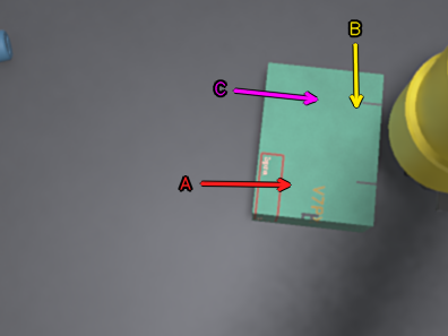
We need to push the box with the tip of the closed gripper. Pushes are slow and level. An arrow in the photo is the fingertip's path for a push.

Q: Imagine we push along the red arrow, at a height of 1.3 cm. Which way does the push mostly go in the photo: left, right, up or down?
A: right

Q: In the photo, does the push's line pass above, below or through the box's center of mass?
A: Below it

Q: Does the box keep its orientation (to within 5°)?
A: No
